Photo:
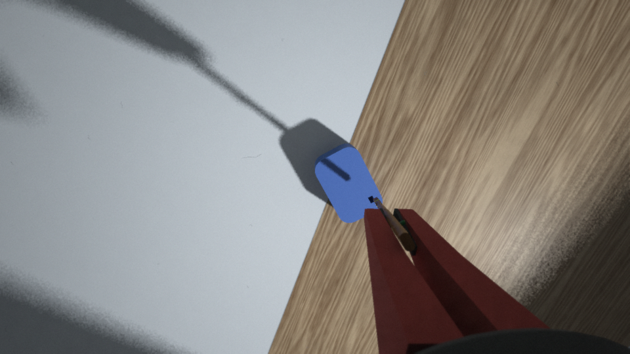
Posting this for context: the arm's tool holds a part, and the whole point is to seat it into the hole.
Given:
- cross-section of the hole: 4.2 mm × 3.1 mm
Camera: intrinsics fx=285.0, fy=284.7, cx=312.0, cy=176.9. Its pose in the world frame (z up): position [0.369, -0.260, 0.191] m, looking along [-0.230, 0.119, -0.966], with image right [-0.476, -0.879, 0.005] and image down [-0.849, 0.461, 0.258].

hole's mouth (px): (371, 199)
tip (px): (376, 200)
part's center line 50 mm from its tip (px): (390, 220)
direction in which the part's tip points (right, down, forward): [0.09, -0.09, 0.99]
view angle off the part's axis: 12°
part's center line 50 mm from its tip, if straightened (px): (401, 239)
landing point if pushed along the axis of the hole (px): (372, 194)

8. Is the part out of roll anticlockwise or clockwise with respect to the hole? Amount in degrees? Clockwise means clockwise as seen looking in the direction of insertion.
Can't tell exactly from this view: probably between 7° clockwise and 33° anticlockwise. I'd look again from closer, or from another side.

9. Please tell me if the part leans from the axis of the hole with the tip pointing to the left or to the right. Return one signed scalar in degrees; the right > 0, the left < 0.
6

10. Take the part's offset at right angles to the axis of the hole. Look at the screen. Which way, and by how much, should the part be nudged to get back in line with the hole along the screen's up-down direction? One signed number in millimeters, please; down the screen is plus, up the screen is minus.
+3.2 mm

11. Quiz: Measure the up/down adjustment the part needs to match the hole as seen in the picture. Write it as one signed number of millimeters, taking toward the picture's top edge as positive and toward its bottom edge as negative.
-3.2 mm

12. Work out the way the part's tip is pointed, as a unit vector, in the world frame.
[-0.20, -0.01, -0.98]

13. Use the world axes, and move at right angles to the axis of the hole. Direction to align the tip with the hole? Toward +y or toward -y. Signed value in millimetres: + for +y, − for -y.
1.9

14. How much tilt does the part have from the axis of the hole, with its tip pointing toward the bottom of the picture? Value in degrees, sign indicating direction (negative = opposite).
10

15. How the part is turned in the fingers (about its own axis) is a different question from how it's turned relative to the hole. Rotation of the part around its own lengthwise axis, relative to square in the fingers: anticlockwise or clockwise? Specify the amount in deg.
Can't tell exactly from this view: probably between 0° and 40° anticlockwise. I'd look again from closer, or from another side.
